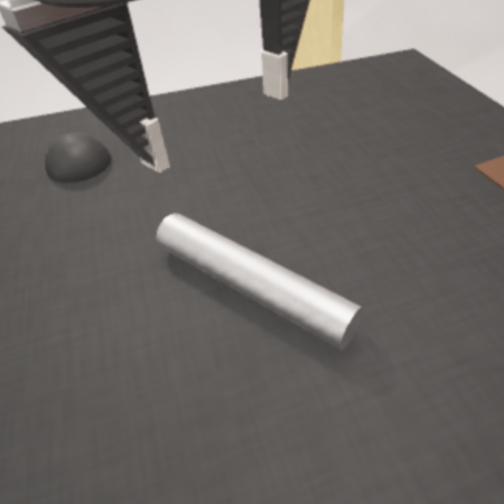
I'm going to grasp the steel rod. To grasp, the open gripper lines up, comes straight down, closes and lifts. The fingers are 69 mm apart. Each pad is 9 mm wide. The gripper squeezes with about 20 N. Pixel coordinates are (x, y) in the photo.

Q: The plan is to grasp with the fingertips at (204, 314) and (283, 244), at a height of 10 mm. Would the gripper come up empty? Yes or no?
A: No
